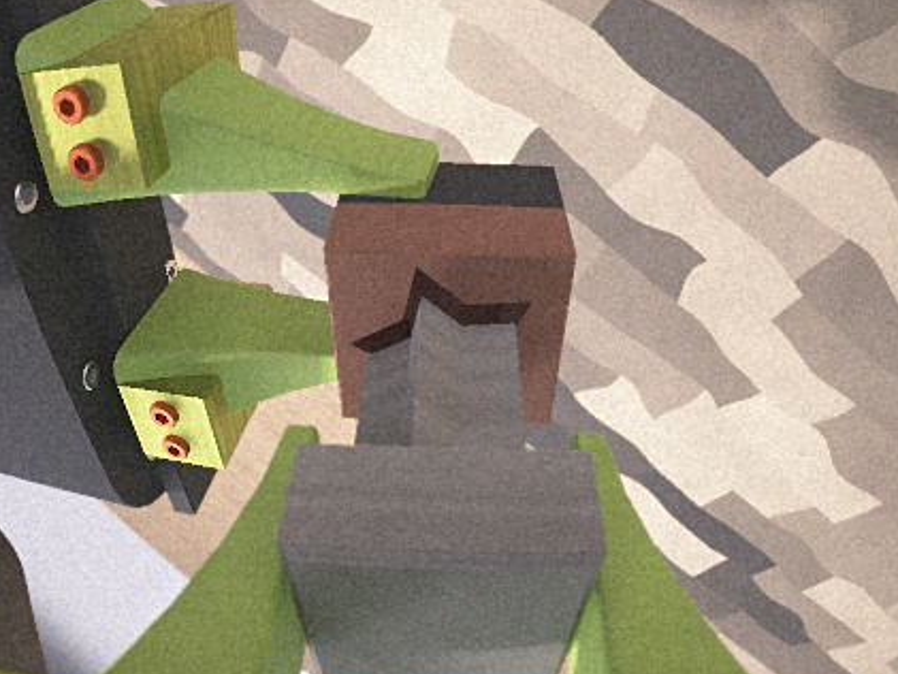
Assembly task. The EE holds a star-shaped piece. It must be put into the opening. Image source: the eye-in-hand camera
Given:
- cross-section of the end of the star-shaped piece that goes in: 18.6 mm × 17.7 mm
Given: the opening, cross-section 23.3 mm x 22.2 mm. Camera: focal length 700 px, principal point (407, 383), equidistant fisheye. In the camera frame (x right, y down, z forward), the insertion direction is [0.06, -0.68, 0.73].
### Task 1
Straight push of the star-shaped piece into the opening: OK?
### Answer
Yes. It's lined up and straight, so guide it straight in.
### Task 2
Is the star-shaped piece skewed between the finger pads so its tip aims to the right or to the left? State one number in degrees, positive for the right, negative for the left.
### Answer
0
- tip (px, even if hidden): (447, 352)
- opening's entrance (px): (447, 346)
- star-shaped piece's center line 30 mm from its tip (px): (441, 559)
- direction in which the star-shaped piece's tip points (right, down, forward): [0.06, -0.68, 0.73]
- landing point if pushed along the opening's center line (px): (447, 351)
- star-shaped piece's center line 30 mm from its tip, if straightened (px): (440, 559)
